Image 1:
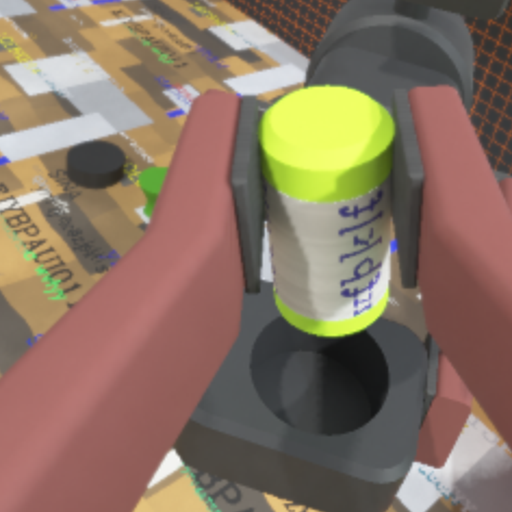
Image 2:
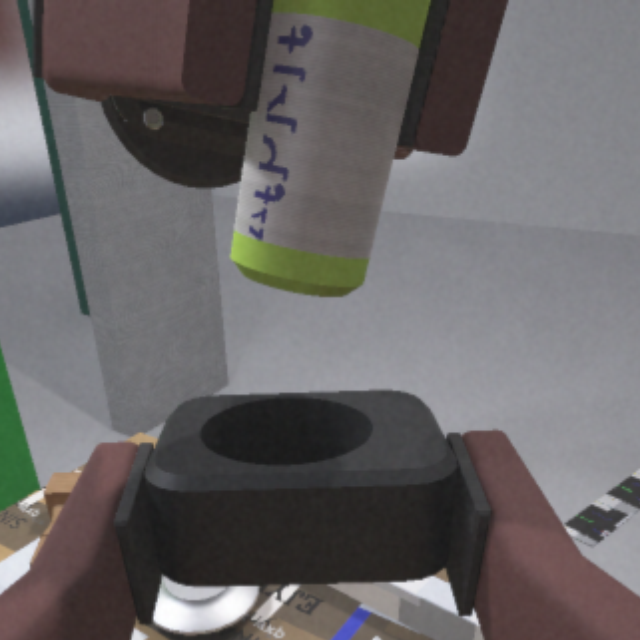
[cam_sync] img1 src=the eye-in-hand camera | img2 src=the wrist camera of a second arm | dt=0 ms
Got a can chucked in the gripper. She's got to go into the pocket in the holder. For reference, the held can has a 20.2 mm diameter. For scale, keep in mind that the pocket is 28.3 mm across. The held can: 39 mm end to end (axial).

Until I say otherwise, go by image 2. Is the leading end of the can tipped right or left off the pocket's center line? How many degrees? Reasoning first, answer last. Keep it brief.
Leading end at (294, 282)
30 mm back along its center line: (339, 49)
If it were straight, that would be at (287, 44)
The difference has a component of 51.4 px right
At about 7.71 px/mm, that's 51.4 / 7.71 = 6.7 mm
Its tail end leans asin(6.7 / 30) = 13° that way, so its leading end points left
Answer: left, 13 degrees

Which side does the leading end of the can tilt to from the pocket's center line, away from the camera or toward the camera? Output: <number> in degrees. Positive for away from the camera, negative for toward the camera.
-1
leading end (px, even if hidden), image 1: (331, 296)
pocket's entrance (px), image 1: (320, 367)
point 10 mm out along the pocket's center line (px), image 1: (330, 337)
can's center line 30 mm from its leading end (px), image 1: (326, 166)
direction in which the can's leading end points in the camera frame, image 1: [0.04, 0.81, 0.59]
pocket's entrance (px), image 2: (286, 427)
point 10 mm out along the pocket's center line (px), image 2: (283, 368)
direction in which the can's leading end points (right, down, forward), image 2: [-0.19, 0.88, 0.44]
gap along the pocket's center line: 23.0 mm
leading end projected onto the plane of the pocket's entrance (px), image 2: (299, 424)
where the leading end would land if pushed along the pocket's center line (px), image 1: (308, 369)
